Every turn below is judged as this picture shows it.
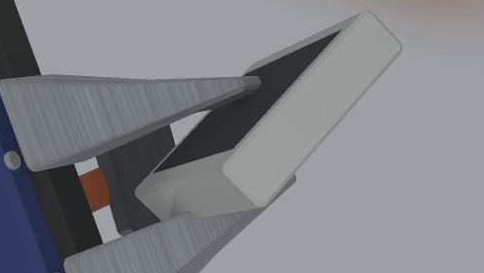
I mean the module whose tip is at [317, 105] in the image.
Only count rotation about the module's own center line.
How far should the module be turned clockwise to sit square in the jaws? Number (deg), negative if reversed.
28
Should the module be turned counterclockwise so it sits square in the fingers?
No
